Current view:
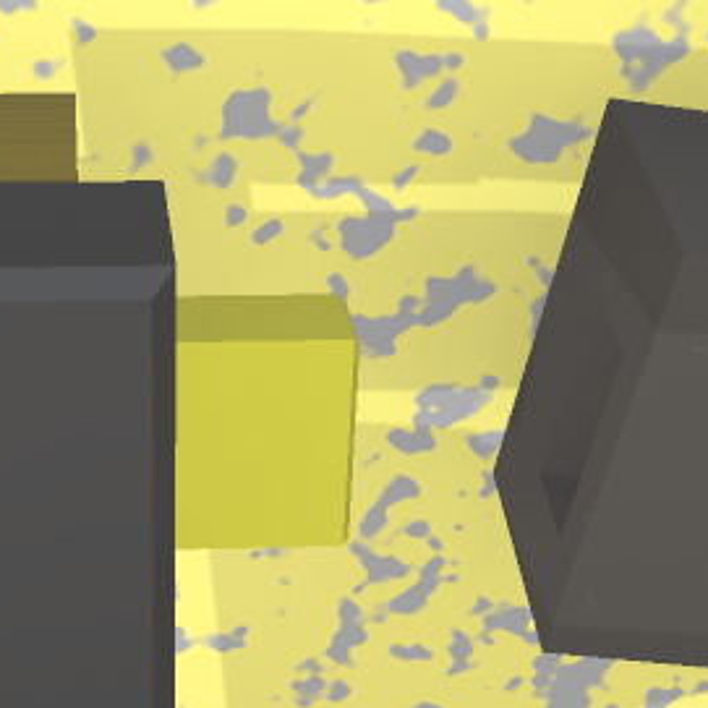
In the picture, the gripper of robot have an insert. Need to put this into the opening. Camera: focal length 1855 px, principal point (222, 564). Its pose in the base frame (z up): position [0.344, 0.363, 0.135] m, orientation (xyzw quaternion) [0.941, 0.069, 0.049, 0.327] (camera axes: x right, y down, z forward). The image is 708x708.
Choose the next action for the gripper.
Swing the insert's back end 7° up in the image and 3° towards the camera, pivoting on its tip. Roll it 8° clockwise, as seen from its back end. Shift the insert 2.7 mm up in the image and 3.3 mm away from the camera. Then guide it straight in.
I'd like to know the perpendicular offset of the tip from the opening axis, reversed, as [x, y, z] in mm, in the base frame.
[0.0, 0.4, -4.3]
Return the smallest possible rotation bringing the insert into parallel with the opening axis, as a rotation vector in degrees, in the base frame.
[0, -2, -8]
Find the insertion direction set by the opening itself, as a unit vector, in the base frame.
[1.00, 0.00, 0.00]
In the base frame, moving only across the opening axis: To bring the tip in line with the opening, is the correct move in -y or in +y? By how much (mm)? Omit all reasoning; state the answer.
0.4 mm +y
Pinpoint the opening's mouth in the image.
(579, 417)
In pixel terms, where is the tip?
(347, 420)
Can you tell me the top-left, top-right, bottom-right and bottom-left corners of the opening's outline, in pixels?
(598, 294), (623, 354), (559, 538), (539, 473)
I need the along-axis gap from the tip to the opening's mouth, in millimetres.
23.5
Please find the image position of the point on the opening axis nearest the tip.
(343, 391)
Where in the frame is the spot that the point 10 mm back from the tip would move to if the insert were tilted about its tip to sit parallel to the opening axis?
(242, 408)
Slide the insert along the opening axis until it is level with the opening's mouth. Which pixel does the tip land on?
(586, 446)
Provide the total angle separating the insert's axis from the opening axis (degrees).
8
